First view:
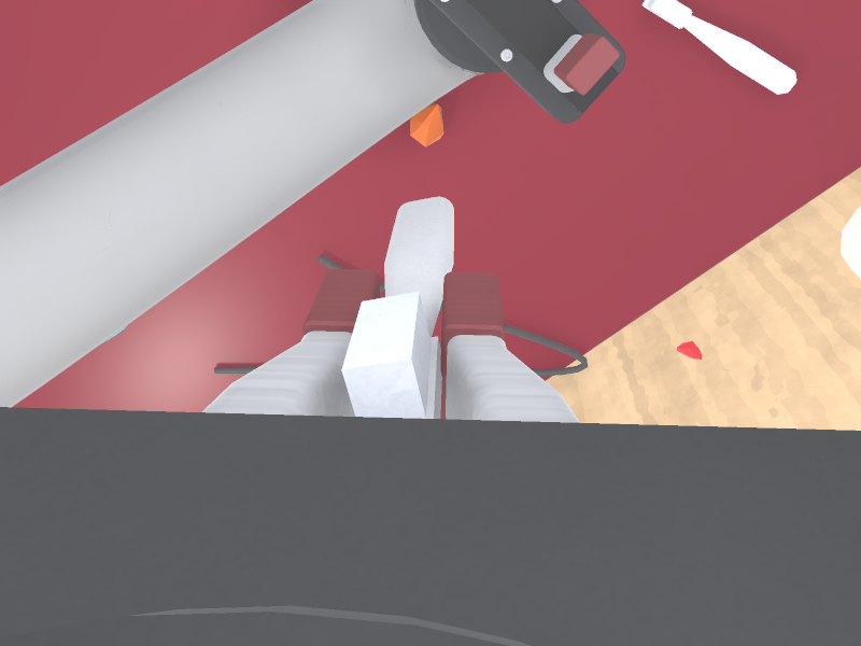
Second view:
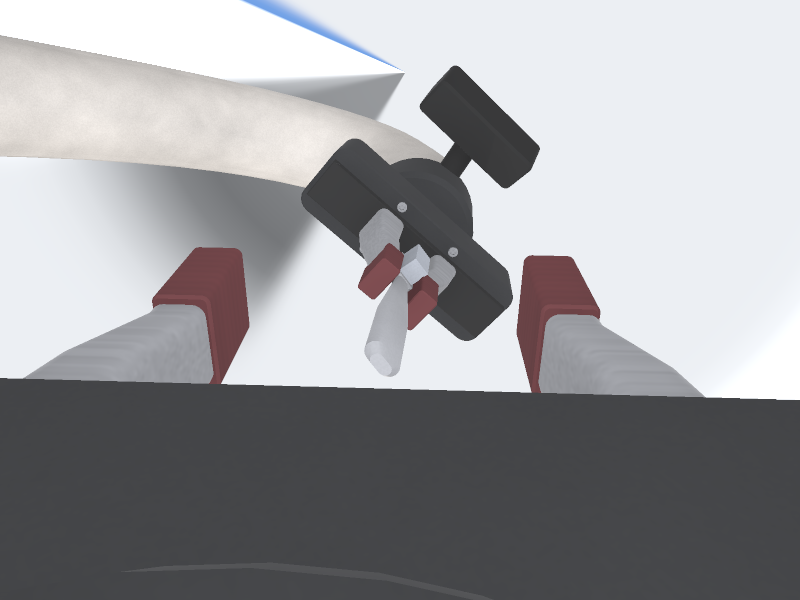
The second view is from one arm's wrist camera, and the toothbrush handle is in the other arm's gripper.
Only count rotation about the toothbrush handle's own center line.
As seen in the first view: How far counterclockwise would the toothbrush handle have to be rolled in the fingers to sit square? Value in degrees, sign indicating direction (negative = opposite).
-12

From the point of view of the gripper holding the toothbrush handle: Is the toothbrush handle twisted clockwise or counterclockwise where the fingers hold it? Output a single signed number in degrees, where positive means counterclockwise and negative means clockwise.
12

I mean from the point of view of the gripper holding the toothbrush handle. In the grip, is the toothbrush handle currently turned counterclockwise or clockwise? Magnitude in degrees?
12° counterclockwise

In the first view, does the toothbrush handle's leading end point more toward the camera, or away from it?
Away

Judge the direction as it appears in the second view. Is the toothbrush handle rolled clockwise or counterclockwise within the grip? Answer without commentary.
Clockwise
